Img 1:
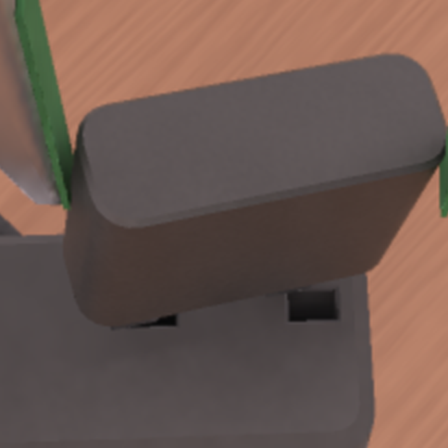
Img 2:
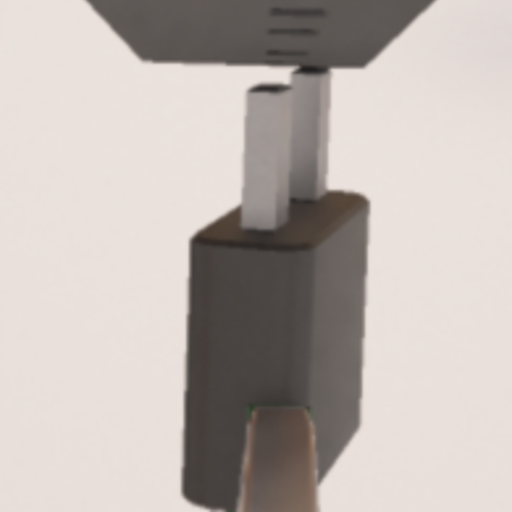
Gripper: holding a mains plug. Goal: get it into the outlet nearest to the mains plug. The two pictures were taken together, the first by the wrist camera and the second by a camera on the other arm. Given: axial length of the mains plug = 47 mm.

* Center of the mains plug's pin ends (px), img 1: (207, 297)
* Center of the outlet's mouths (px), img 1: (232, 307)
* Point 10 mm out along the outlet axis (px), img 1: (232, 279)
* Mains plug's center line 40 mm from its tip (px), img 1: (256, 164)
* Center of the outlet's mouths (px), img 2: (285, 59)
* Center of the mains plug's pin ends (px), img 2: (291, 76)
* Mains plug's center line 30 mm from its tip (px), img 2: (281, 323)
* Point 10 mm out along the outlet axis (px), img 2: (282, 141)
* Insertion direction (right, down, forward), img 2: [0.03, -1.00, 0.07]
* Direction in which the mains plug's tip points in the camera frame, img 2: [0.04, -1.00, -0.09]
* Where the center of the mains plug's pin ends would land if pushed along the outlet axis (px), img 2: (291, 57)
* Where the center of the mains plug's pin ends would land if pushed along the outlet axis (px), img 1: (208, 303)

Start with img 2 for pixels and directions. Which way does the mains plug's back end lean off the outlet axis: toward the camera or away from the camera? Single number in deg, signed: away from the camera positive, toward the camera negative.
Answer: +9

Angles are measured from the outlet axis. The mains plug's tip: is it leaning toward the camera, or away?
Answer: toward

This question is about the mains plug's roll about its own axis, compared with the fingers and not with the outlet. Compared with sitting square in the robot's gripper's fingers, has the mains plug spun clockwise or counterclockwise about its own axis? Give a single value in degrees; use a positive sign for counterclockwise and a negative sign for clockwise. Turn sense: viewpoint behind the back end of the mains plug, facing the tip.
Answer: +17

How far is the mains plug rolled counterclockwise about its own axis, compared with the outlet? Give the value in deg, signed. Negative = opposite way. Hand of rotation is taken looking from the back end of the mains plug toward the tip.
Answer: +14

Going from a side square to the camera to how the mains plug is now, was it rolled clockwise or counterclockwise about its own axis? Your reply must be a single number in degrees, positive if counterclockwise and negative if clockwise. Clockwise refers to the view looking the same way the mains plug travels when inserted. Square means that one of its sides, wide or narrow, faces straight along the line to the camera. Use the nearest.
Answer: +13

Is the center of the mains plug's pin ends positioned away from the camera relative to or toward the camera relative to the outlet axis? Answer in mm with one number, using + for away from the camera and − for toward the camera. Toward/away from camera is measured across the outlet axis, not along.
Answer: -3.3

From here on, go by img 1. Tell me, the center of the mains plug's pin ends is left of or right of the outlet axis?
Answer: Left

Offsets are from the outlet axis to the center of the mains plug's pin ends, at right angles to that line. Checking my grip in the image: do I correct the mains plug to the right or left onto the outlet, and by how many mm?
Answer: Right, 3.3 mm
